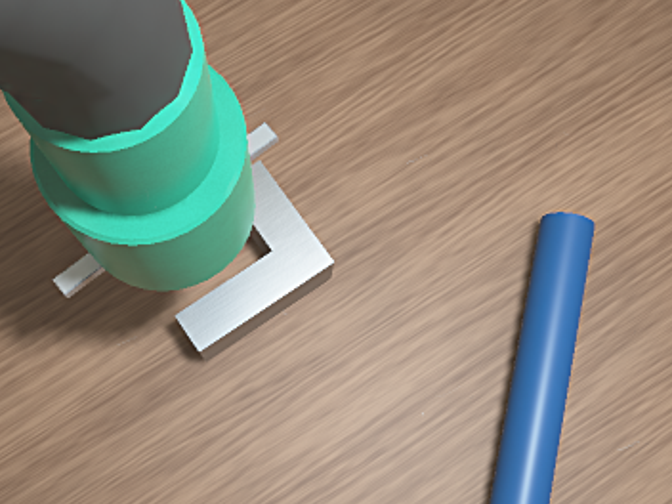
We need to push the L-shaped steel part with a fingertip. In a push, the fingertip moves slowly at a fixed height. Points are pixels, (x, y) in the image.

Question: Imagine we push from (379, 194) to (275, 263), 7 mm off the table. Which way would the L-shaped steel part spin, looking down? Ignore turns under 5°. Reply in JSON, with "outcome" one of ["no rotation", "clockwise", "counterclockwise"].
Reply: {"outcome": "no rotation"}
